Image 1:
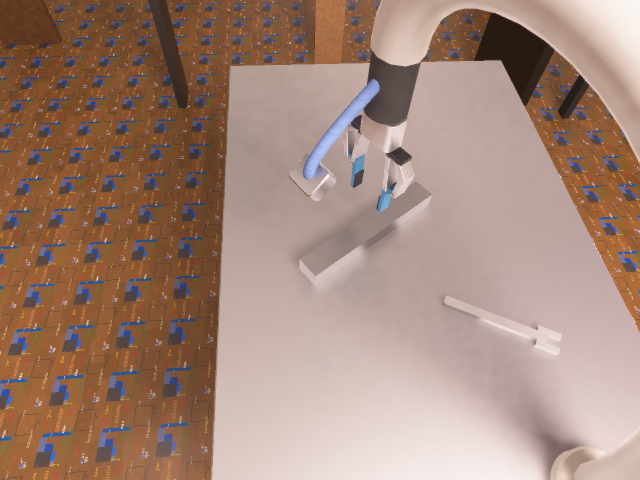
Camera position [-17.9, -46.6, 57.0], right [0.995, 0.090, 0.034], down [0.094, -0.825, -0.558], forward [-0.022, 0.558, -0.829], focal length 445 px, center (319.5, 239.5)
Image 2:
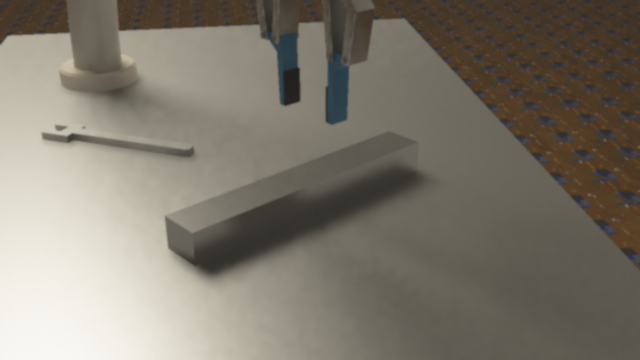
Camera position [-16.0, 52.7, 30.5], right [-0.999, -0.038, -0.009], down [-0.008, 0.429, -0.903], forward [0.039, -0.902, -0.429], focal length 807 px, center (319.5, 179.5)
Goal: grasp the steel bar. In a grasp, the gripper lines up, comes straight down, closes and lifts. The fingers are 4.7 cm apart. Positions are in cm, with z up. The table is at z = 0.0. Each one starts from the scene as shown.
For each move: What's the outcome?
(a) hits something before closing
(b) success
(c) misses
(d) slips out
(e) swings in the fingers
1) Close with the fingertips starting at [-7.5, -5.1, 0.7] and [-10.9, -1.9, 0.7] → e
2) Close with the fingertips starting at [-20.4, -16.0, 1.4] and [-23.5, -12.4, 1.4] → a
